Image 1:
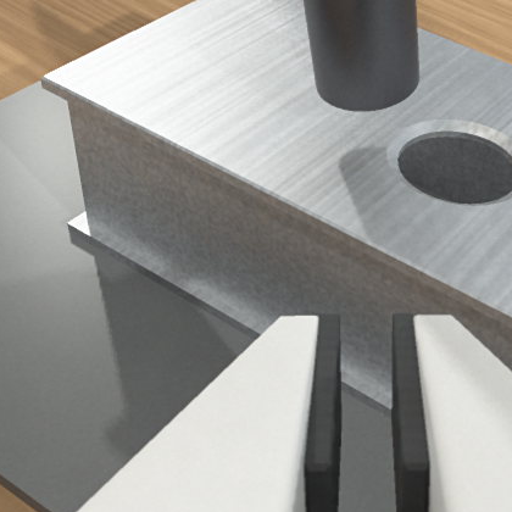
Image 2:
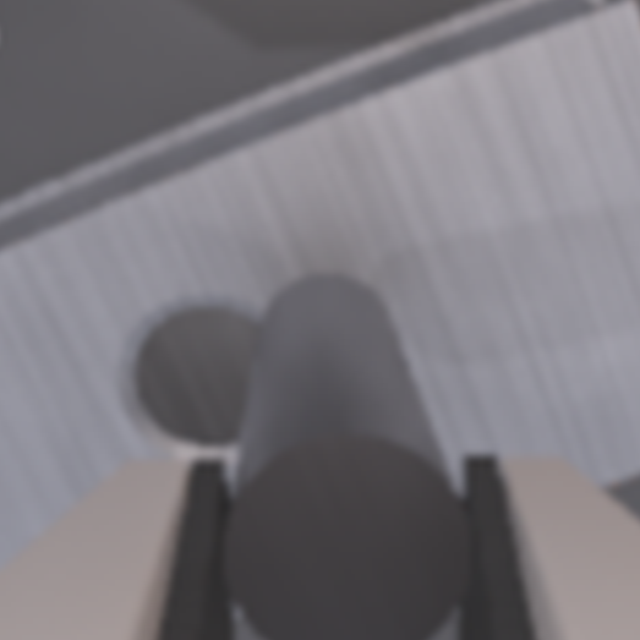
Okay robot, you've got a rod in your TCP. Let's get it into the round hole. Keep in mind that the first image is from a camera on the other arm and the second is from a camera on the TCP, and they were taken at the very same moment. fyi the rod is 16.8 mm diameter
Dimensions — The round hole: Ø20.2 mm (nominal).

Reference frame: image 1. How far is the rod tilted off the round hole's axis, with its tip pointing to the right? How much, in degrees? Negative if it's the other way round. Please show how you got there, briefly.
Tip at [367, 79]
10 mm back along its center line: [362, 23]
If it were straight, that would be at [373, 21]
The difference has a component of 10.4 px to the left
At about 6.53 px/mm, that's 10.4 / 6.53 = 1.6 mm
Its rear end leans asin(1.6 / 10) = 9° that way, so its tip points to the right
Answer: +9
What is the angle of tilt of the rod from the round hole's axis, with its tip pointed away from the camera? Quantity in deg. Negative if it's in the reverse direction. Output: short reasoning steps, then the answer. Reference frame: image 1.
If it were straight, the rod would be seen about 60° from end-on
It's seen about 55° from end-on
Its rear end leans 60 - 55 = 5° nearer to the camera, so its tip points further from the camera
Answer: +5
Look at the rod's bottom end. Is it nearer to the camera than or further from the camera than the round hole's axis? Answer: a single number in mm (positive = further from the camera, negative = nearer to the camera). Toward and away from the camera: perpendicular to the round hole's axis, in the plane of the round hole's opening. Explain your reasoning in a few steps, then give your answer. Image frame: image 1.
Image 1: tip at [367, 79], round hole at [459, 160]
Image 2: tip at [326, 340], round hole at [209, 381]
Let g be the gap along the axis, d the offset away from image 1's camera, and s the offset to the right in image 1
s ≈ -16.6 mm
In image 1 it looks 9.9 mm out along the axis: 0.83 g + 0.56 d + 0.04 s = 9.9
In image 2 it looks 13.0 mm across the axis (right is positive): 0.89 d - 0.46 s = 13.0
Solving: g = 8.7 mm, d = 6.0 mm
Answer: +6.0
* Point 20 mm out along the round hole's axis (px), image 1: [481, 47]
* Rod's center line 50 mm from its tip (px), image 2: [335, 432]
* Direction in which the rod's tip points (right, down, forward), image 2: [-0.03, -0.25, 0.97]
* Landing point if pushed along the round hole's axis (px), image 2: [327, 317]
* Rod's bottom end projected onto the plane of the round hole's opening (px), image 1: [362, 125]
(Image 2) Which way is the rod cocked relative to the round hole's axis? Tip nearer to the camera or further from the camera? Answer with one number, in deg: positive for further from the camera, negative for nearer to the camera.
+11
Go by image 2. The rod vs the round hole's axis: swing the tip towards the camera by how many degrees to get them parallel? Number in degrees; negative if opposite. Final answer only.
+11
